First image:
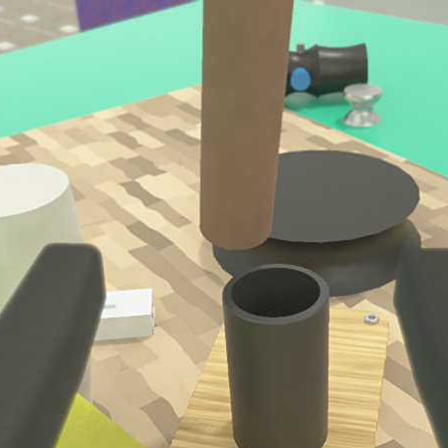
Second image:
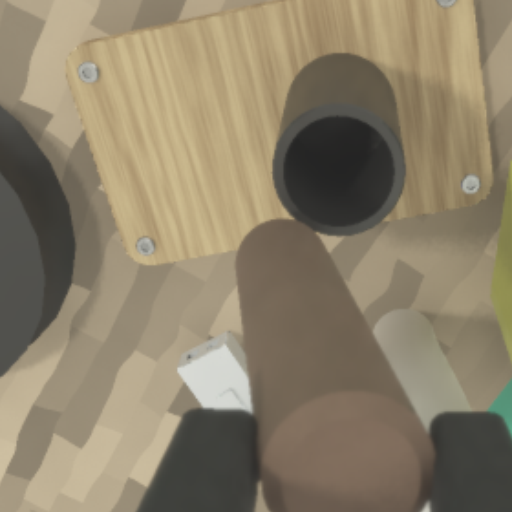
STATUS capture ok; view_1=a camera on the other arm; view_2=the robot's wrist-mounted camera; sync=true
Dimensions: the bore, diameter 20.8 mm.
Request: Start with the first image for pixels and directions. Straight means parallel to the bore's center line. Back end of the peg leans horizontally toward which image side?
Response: Right

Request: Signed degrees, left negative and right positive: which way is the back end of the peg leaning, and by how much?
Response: +6°

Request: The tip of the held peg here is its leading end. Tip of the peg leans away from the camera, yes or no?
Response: Yes

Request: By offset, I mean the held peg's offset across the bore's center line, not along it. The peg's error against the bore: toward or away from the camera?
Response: Away

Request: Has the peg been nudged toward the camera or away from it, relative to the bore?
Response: Away from it
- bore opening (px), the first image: (275, 291)
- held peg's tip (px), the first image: (234, 232)
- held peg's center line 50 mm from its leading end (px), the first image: (246, 40)
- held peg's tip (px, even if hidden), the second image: (281, 263)
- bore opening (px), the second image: (338, 173)
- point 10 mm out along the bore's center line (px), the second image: (338, 190)
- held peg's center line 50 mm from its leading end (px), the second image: (305, 339)
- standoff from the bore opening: 7 mm
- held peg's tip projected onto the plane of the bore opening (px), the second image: (283, 249)
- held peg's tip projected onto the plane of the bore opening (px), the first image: (236, 257)

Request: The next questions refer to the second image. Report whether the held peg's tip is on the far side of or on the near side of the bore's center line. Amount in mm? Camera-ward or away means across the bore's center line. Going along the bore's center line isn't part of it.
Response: far side, 16 mm
